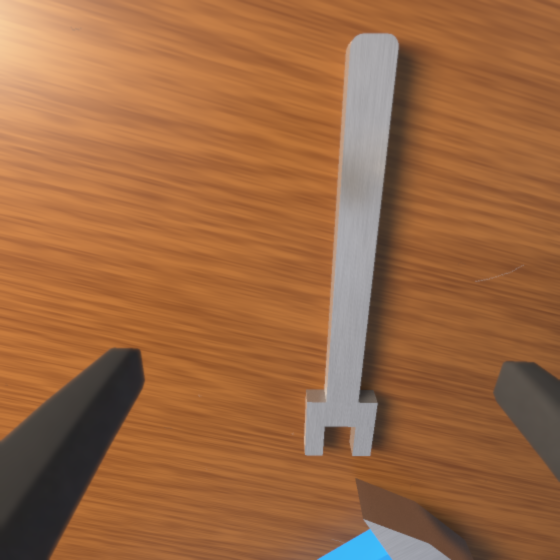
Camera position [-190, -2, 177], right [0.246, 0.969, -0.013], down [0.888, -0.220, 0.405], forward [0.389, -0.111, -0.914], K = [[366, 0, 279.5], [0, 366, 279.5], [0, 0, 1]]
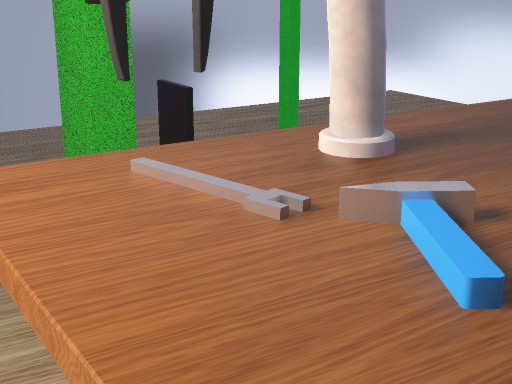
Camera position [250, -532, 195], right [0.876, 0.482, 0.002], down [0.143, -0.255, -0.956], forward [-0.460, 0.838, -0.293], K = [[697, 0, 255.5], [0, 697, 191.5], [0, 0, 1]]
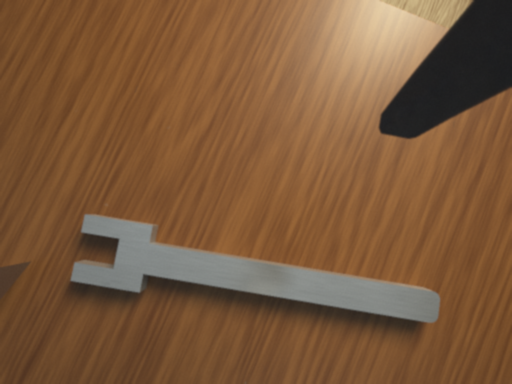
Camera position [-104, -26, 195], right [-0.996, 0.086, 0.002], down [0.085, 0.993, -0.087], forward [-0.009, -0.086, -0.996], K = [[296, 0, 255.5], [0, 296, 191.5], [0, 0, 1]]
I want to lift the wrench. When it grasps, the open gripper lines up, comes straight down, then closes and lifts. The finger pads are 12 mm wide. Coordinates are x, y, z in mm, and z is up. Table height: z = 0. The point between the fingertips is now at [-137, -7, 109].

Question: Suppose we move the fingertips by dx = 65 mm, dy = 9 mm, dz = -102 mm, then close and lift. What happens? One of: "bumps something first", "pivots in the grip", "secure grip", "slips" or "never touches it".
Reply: secure grip
